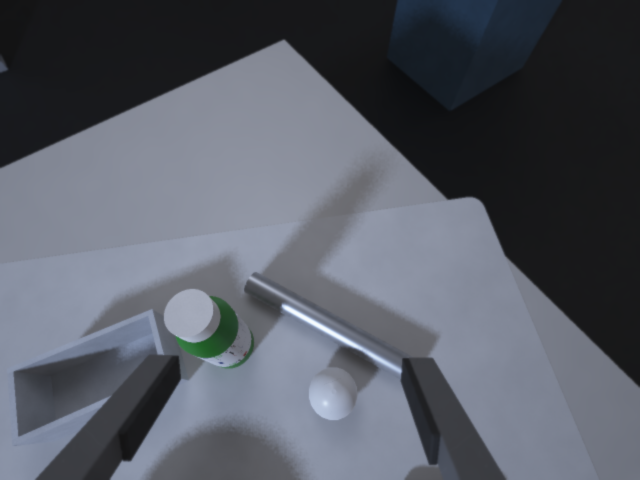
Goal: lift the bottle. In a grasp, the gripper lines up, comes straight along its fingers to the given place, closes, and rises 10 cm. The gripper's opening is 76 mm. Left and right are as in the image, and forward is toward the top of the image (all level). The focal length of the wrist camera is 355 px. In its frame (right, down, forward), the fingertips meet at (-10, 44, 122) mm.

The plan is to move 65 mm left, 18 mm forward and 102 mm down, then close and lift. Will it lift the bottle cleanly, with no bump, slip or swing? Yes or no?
No
